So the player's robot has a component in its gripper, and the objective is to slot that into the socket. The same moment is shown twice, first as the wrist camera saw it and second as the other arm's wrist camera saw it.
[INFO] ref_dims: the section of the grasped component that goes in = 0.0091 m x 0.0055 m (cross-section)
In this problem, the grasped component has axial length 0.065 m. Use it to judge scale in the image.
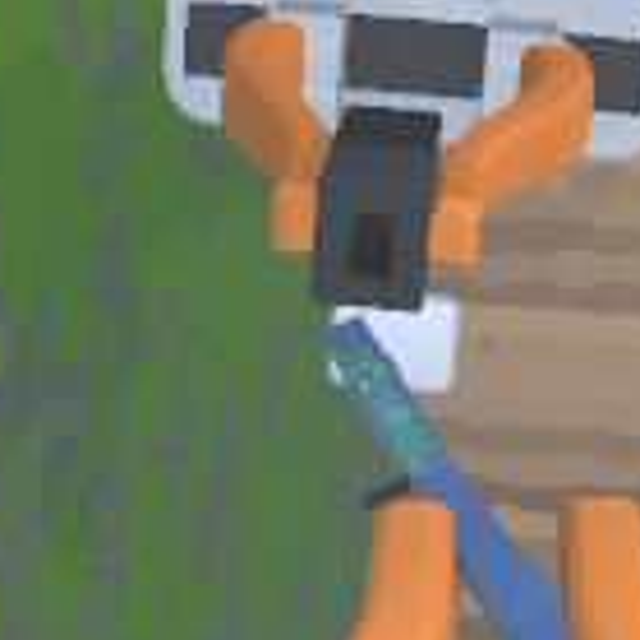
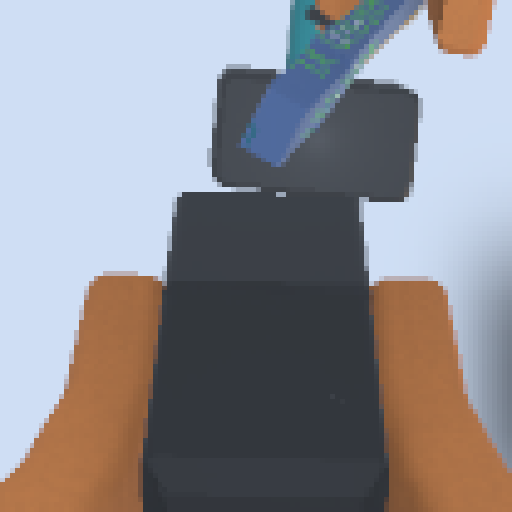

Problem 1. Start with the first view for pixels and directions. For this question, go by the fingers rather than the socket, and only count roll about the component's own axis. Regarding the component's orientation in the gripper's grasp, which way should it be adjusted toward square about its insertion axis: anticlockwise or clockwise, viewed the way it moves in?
Clockwise

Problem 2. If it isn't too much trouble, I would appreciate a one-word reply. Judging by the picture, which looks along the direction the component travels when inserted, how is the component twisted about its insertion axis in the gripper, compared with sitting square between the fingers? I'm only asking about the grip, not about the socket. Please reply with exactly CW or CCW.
CCW

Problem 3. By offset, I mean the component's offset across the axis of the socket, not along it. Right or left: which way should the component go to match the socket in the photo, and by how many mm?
Left, 0.7 mm

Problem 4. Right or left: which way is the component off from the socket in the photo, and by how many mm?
Right, 0.7 mm

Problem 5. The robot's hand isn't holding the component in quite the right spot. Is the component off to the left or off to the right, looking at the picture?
It's off to the right.

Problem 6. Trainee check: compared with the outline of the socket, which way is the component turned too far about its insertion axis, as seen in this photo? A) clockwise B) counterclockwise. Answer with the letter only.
B

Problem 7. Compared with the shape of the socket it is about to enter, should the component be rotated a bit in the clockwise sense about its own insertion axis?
Yes

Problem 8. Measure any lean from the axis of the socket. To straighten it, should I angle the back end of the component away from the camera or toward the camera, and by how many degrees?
Away from the camera, 6 degrees

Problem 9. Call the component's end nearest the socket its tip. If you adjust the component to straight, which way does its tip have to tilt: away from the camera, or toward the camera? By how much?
Toward the camera, 6 degrees

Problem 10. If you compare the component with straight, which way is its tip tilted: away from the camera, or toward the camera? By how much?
Away from the camera, 6 degrees

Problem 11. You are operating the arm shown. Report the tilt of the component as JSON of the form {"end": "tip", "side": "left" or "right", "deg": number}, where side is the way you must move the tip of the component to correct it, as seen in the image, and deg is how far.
{"end": "tip", "side": "right", "deg": 20}

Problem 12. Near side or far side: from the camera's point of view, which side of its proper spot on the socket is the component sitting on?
Far side
